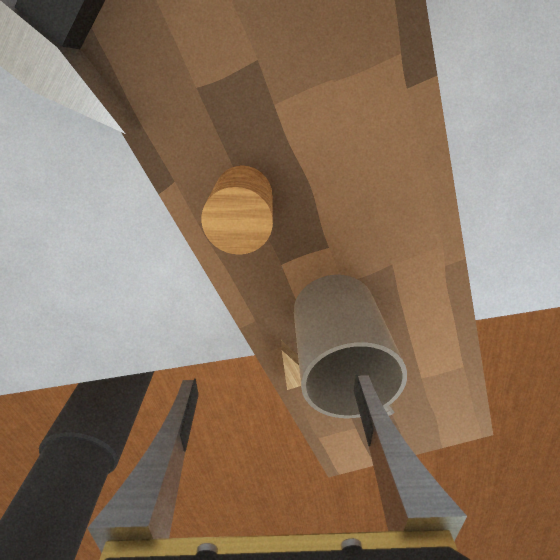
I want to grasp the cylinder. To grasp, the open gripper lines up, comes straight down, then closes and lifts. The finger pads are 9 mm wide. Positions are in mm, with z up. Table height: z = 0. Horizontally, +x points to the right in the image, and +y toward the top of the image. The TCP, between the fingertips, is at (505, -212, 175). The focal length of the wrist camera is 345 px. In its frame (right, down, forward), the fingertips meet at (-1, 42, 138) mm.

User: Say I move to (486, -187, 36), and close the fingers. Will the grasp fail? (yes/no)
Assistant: no

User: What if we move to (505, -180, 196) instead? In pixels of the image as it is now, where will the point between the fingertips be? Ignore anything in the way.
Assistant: (276, 360)

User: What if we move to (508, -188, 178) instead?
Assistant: (281, 342)
